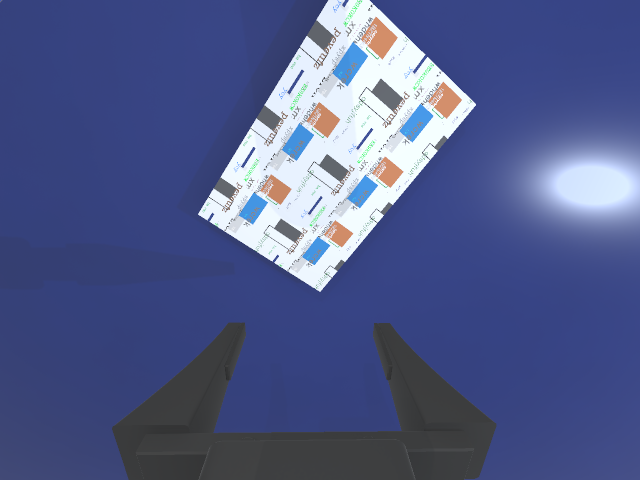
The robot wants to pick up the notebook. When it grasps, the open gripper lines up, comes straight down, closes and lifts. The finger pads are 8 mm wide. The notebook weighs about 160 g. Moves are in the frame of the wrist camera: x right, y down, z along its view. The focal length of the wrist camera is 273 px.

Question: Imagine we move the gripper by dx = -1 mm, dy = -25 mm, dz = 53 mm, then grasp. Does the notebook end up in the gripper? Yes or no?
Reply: No

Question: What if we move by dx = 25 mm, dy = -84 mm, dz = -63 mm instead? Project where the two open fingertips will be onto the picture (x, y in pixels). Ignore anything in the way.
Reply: [272, 112] and [496, 118]

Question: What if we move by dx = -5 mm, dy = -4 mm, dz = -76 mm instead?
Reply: [140, 414] and [414, 412]

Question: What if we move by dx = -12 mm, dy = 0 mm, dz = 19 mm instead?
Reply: [233, 318] and [346, 318]

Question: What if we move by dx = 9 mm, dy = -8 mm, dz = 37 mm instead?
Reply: [274, 299] and [375, 299]

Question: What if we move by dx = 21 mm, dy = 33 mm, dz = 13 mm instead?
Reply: [287, 379] and [404, 379]

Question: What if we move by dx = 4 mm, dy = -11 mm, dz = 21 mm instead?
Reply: [261, 298] and [372, 299]

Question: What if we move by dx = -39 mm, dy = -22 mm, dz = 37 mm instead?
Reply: [201, 276] and [303, 277]

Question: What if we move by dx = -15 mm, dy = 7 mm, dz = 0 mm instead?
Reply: [217, 341] and [345, 341]
